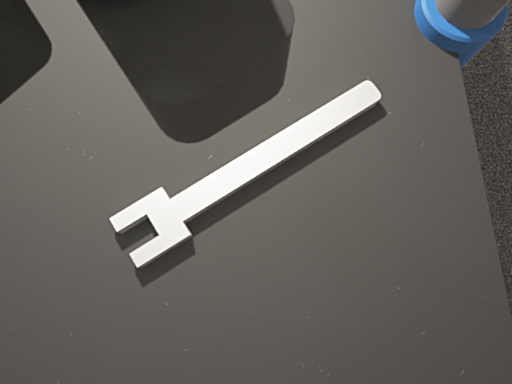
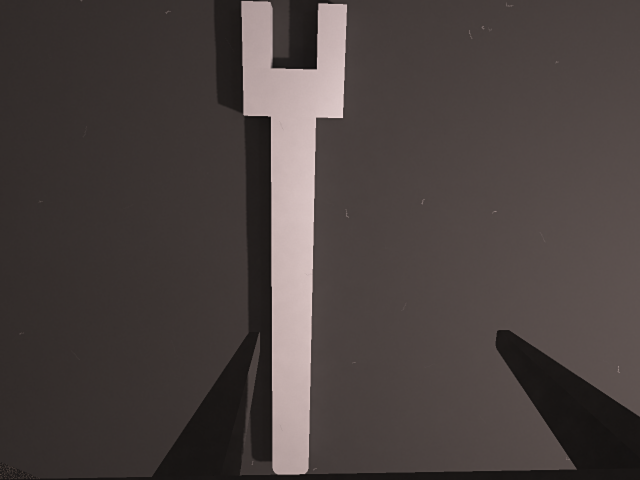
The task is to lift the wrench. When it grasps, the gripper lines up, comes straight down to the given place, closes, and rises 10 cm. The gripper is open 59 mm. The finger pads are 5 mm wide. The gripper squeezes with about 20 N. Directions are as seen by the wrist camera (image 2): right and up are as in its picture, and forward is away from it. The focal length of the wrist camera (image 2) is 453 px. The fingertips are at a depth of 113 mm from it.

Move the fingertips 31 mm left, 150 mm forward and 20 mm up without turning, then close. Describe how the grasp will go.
It's held firmly, and lifts cleanly.

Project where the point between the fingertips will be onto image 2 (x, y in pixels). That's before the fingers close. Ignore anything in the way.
[291, 248]

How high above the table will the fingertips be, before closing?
7 mm

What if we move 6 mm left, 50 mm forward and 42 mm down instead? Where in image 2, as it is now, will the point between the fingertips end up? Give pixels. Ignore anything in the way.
[344, 426]

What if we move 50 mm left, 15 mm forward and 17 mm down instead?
[195, 386]

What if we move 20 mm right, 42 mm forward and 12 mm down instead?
[422, 347]

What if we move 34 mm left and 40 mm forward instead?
[262, 312]

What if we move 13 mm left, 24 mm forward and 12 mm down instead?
[325, 360]

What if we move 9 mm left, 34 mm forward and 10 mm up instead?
[337, 284]

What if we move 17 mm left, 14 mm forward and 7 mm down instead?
[311, 353]
